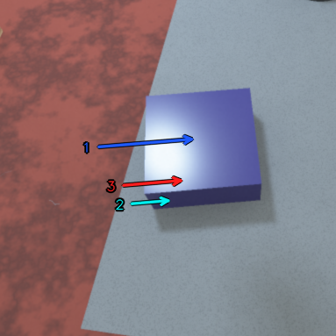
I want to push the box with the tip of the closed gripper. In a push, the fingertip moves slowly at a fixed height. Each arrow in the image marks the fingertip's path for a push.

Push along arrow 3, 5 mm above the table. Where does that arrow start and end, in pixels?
From (123, 185) to (180, 180)

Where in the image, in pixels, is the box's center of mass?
(202, 147)

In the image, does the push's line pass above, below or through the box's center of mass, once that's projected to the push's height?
Below it

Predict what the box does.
It slides, and turns counterclockwise by about 20° (seen from above).
